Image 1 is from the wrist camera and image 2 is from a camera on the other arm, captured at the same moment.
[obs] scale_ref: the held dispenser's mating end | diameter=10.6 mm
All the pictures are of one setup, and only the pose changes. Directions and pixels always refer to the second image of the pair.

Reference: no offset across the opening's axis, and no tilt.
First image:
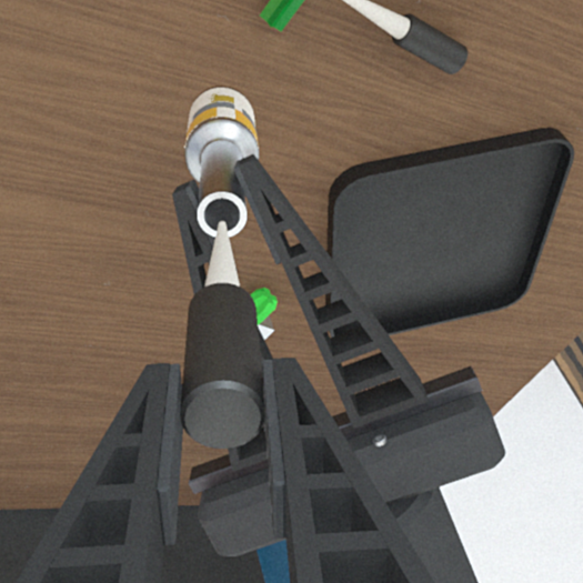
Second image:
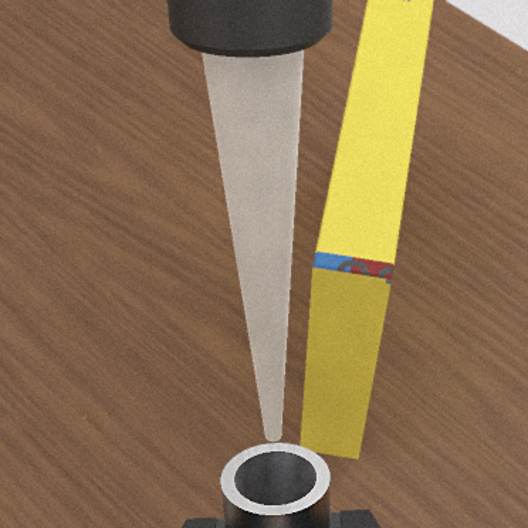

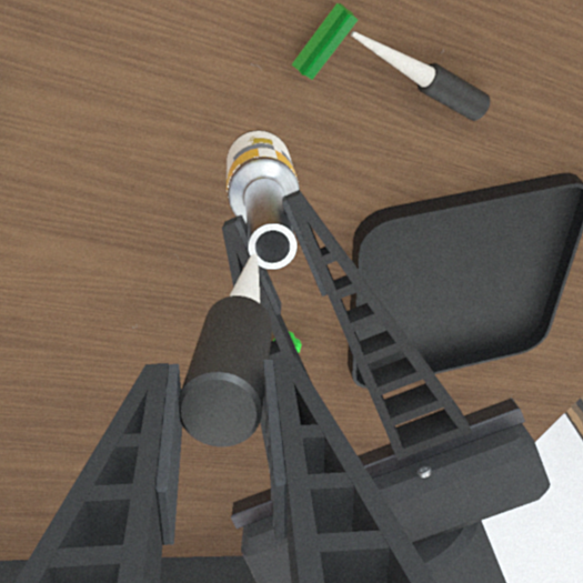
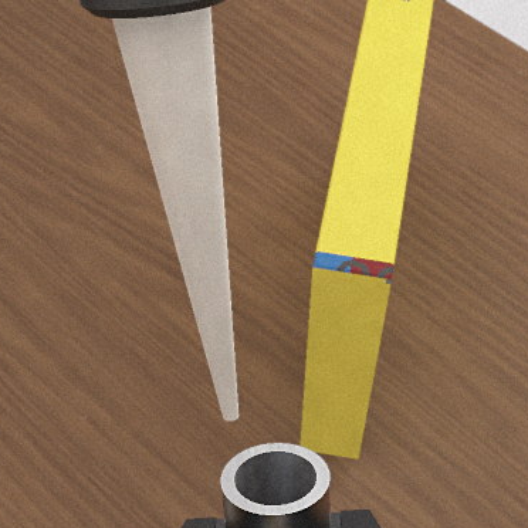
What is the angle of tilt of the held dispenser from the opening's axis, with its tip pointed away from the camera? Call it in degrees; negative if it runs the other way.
-5
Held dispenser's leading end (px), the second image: (231, 416)
